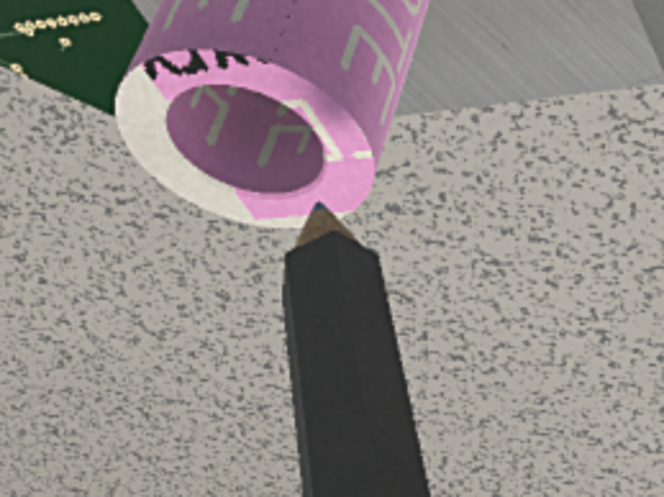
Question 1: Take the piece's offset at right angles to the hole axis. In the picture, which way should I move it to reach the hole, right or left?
left

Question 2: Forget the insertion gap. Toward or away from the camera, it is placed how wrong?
Too much toward the camera

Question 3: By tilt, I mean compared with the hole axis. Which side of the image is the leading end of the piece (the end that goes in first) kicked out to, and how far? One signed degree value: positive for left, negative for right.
14°

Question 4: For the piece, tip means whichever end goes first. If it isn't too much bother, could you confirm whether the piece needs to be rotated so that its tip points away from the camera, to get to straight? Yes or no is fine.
No

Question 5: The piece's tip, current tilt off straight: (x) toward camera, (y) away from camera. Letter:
y

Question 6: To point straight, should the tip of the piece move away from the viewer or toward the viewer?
toward
